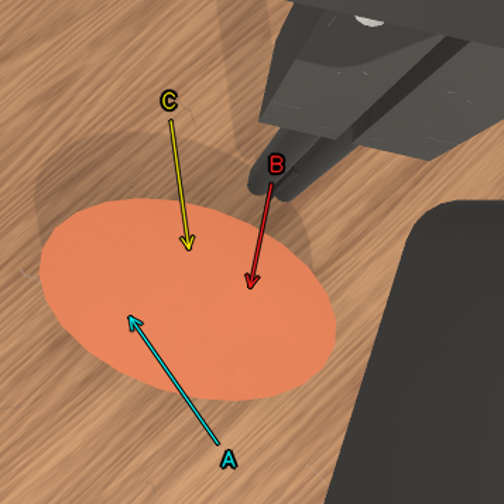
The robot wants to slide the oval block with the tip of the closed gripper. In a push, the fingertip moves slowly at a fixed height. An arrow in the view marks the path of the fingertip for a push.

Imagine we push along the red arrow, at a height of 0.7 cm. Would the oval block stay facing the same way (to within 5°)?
No
